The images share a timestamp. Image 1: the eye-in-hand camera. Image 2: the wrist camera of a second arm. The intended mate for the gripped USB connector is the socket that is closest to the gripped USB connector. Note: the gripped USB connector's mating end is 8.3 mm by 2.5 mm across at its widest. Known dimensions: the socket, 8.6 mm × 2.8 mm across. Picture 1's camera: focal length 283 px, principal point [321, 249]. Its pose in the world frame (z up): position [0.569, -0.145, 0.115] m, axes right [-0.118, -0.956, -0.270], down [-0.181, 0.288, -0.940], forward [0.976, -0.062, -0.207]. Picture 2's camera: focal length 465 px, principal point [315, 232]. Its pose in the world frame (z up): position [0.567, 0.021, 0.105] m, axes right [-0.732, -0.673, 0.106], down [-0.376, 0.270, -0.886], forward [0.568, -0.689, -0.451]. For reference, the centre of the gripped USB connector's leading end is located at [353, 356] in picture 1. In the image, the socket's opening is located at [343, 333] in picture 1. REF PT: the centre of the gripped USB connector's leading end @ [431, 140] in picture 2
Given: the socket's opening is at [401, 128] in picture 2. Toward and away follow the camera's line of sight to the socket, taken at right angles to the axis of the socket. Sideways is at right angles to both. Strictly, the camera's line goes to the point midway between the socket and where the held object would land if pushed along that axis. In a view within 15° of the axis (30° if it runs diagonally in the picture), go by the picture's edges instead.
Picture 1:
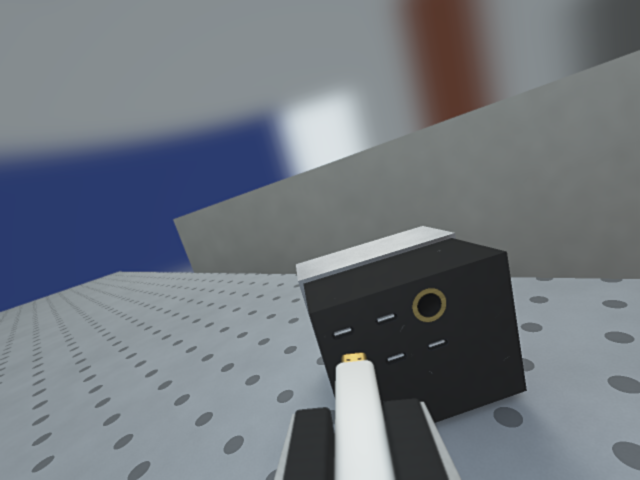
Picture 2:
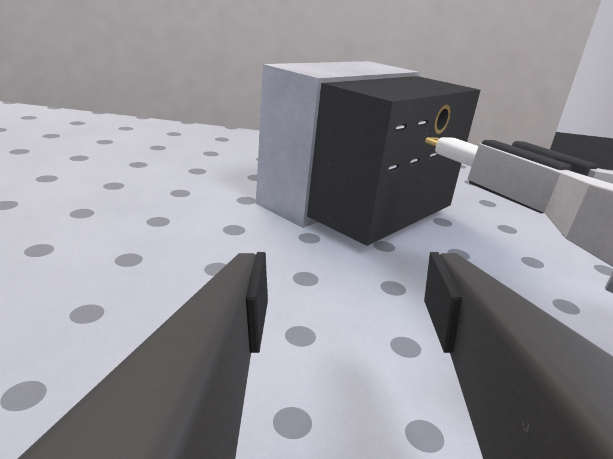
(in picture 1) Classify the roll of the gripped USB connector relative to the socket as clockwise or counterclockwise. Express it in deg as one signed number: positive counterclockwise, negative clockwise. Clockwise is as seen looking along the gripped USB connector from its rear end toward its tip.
-6

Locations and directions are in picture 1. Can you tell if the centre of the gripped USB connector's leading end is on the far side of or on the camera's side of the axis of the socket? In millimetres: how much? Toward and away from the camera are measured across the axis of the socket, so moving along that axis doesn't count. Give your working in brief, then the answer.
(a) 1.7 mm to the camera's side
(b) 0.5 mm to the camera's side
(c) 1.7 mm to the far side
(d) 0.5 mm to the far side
Picture 1: tip at [353, 356], socket at [343, 333]
Picture 2: tip at [431, 140], socket at [401, 128]
Let g be the gap along the axis, d the offset away from picture 1's camera, and s the offset to the right in picture 1
s ≈ 0.3 mm
In picture 1 it looks 8.4 mm out along the axis: 0.48 g + 0.87 d = 8.4
In picture 2 it looks 13.0 mm out along the axis: 0.87 g + 0.18 d + 0.46 s = 13.0
Solving: g = 14.4 mm, d = 1.7 mm
So: c

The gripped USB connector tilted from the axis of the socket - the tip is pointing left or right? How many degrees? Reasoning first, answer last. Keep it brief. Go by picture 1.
Tip at [353, 356]
30 mm back along its center line: [360, 433]
If it were straight, that would be at [383, 427]
The difference has a component of 23.3 px left
At about 4.29 px/mm, that's 23.3 / 4.29 = 5.4 mm
Its rear end leans asin(5.4 / 30) = 10° that way, so its tip points right
So: right, 10°
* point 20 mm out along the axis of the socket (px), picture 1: [355, 362]
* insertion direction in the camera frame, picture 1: [-0.12, -0.18, 0.98]
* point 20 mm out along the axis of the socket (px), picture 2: [443, 140]
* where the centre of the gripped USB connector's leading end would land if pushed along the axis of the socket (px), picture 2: [401, 131]
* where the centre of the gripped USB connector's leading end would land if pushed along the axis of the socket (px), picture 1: [345, 336]

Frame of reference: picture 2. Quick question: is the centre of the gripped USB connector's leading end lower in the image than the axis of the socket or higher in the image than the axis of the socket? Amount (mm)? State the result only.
lower, 1.3 mm

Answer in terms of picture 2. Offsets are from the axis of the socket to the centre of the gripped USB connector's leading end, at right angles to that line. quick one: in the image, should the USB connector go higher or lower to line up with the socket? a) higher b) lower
a
